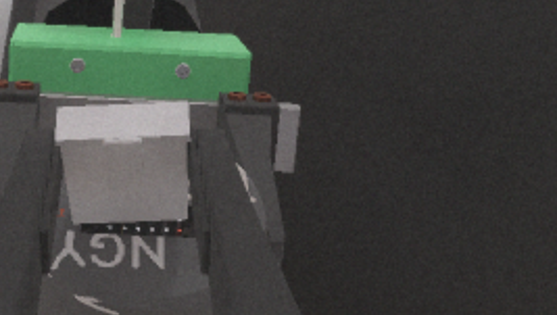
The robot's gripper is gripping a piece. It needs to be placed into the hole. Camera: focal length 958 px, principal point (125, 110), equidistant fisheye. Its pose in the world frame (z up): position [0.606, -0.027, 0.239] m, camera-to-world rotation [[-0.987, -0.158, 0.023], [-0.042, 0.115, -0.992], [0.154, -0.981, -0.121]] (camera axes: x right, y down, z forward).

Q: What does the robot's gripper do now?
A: Swing the piece's rear end 7.5° to the right, pivoting on its leading end. Shift the piece 2.1 mm to the right. Then guide it straight in.
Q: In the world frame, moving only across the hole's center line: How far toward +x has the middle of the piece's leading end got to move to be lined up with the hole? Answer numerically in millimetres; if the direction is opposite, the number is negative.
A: -2.1
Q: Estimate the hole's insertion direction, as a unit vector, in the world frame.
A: [-0.03, -0.60, -0.80]
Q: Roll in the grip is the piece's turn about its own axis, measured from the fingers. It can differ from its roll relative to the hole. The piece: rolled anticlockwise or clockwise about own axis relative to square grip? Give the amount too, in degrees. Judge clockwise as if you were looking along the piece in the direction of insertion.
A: 0.0°
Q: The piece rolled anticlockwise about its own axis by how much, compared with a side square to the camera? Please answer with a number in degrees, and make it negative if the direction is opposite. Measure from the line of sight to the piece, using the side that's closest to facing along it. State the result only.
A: -3.9
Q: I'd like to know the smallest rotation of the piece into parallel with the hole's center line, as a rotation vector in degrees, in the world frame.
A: [2, -6, 4]
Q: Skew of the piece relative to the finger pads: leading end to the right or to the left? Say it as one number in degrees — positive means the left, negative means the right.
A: -3.6
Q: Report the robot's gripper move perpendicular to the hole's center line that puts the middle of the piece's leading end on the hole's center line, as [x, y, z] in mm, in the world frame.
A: [-2.1, -0.2, 0.2]
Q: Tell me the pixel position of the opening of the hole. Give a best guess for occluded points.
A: (138, 218)
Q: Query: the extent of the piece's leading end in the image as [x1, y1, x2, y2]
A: [73, 189, 188, 224]
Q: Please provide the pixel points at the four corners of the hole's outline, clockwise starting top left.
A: (81, 200), (194, 205), (196, 237), (80, 232)
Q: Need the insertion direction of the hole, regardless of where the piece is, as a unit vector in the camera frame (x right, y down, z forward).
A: [-0.07, 0.72, 0.69]
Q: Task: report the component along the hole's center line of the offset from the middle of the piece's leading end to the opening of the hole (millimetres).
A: 3.9 mm
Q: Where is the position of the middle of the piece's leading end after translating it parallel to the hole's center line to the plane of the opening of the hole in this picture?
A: (129, 218)
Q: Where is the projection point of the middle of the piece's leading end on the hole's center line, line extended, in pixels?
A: (140, 207)
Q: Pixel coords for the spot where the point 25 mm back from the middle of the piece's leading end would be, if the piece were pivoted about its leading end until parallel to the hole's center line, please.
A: (140, 122)
